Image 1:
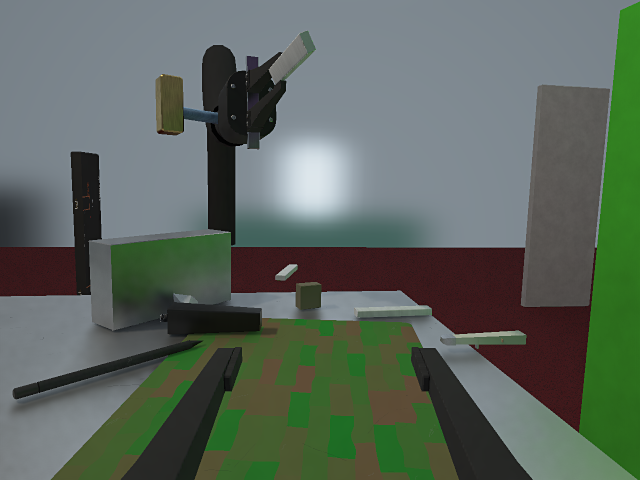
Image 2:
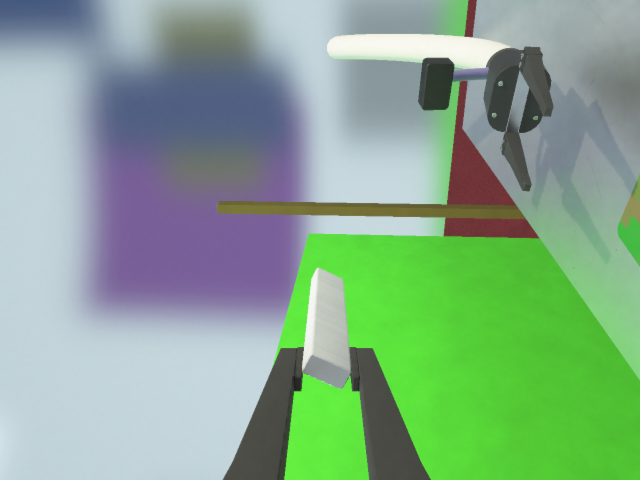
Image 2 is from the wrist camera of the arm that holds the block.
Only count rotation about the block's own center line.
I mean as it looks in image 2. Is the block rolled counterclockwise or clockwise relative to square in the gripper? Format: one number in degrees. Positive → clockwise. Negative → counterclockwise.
+26.3
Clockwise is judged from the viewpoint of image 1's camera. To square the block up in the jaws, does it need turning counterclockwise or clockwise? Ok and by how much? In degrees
Clockwise, 26.3°
